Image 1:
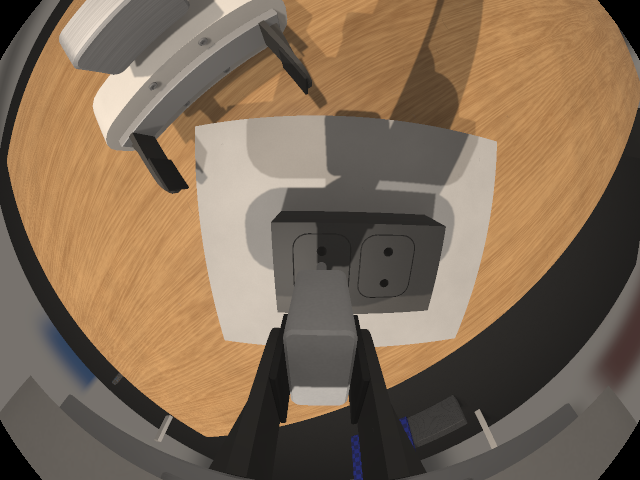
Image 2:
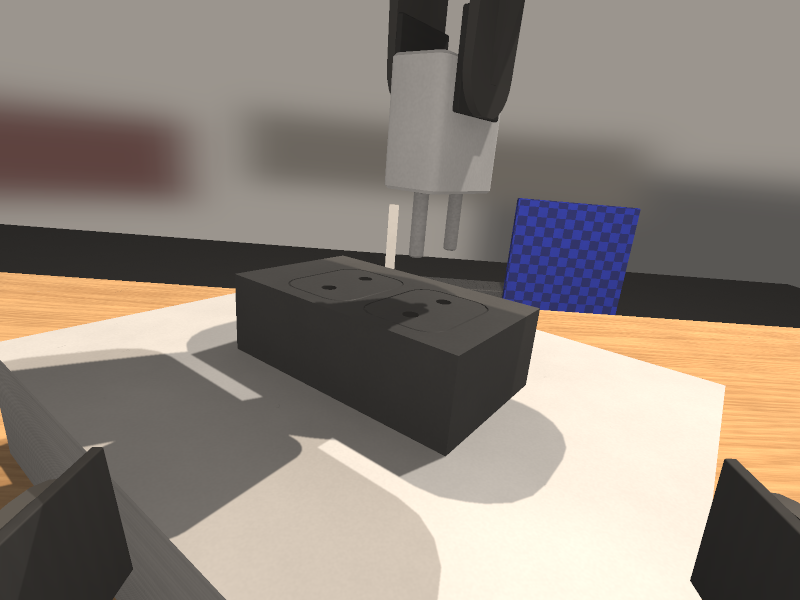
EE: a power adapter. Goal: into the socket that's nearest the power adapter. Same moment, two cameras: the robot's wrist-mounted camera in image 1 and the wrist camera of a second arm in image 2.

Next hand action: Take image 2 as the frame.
It's lined up and straight, so slide it straight in.
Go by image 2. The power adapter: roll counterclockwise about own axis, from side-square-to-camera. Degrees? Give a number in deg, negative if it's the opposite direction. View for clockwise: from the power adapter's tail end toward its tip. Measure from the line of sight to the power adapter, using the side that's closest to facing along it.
-32.4
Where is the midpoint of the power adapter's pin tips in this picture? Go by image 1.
(321, 284)
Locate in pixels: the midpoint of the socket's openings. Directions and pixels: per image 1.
(321, 267)
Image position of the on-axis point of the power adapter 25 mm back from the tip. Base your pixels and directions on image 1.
(320, 317)
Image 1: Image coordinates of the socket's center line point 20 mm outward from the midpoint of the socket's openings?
(321, 286)
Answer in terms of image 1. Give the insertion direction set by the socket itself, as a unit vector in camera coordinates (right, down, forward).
[0.01, -0.32, 0.95]
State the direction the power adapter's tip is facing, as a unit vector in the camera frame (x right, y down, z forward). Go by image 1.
[0.01, -0.32, 0.95]
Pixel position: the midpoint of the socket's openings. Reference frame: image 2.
(427, 307)
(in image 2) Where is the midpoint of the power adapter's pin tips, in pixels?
(433, 252)
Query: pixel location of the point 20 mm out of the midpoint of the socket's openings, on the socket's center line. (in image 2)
(434, 246)
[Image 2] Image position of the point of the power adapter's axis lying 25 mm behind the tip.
(442, 169)
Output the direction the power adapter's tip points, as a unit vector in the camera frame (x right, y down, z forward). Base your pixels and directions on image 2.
[-0.09, 0.95, 0.30]
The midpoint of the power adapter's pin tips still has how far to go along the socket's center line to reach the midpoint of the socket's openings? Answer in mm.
18.1 mm
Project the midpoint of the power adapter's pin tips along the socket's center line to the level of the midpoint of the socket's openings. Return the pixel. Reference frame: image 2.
(427, 307)
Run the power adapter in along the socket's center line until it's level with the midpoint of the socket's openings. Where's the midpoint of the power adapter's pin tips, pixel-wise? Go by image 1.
(321, 267)
